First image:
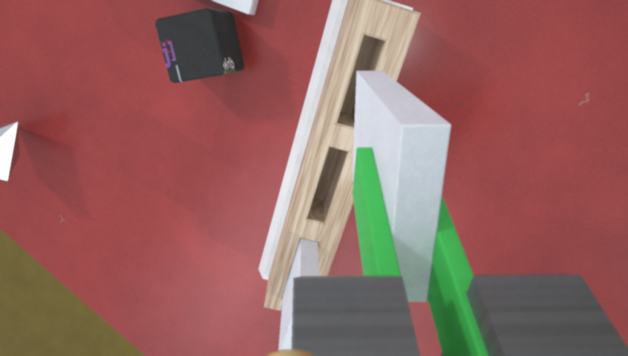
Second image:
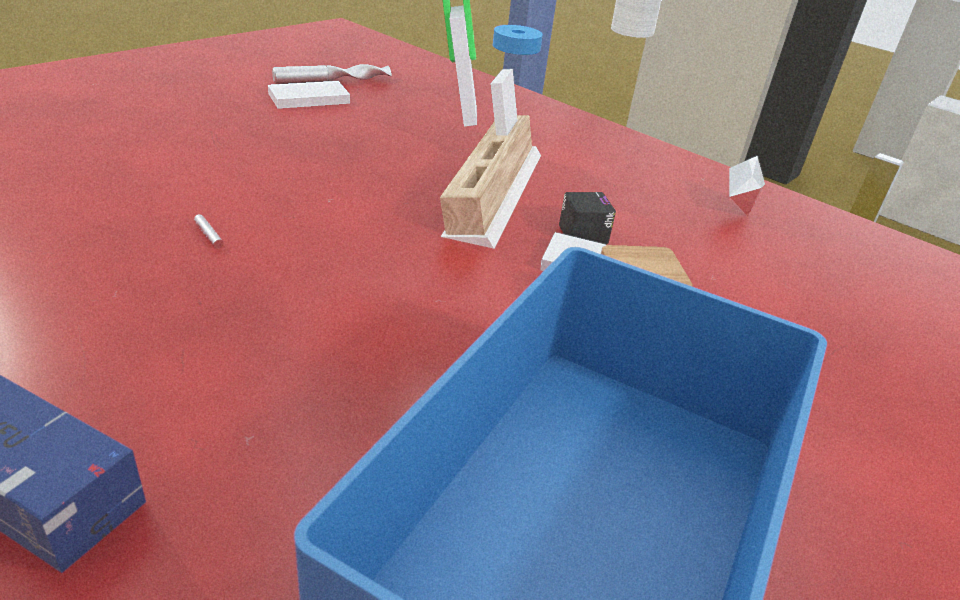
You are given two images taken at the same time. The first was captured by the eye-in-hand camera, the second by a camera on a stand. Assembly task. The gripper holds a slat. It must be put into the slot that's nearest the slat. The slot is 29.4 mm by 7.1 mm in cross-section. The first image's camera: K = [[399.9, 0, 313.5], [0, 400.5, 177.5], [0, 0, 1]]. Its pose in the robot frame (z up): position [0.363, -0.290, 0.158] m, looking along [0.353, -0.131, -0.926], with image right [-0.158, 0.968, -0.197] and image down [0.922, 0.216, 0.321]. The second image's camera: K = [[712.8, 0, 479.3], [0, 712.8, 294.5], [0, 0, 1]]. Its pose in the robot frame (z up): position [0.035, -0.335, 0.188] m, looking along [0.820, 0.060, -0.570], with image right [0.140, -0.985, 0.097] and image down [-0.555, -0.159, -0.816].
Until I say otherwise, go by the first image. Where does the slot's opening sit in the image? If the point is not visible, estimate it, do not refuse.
[360, 83]

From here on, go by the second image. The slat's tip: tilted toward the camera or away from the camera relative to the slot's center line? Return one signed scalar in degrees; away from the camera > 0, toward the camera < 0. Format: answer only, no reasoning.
0

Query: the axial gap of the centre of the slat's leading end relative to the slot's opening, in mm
29.8 mm

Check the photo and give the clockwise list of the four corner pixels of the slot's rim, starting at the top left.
[475, 165], [487, 165], [473, 187], [460, 187]

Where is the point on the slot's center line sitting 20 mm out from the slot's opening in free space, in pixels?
[469, 139]

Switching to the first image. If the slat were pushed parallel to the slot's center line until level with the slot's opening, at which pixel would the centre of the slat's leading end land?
[354, 103]

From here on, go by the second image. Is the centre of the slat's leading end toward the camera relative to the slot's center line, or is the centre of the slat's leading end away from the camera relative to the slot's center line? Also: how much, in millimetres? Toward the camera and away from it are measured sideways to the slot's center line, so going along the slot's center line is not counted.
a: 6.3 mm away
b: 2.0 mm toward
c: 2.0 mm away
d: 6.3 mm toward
a

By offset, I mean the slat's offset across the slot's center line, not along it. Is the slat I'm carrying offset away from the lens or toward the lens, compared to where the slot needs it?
It's offset away from the lens.

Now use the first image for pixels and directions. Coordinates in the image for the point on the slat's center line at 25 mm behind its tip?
[383, 159]

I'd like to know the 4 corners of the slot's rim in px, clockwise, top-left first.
[364, 34], [385, 41], [356, 128], [336, 123]

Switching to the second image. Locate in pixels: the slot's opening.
[474, 175]

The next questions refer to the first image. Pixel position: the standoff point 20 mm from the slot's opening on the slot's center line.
[369, 95]

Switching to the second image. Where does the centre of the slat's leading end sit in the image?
[470, 116]

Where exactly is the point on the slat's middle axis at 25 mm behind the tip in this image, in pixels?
[464, 67]

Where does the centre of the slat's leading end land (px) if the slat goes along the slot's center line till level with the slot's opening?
[477, 171]

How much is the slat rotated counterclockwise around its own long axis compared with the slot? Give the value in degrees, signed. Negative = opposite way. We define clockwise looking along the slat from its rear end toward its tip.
16

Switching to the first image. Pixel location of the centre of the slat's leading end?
[366, 127]
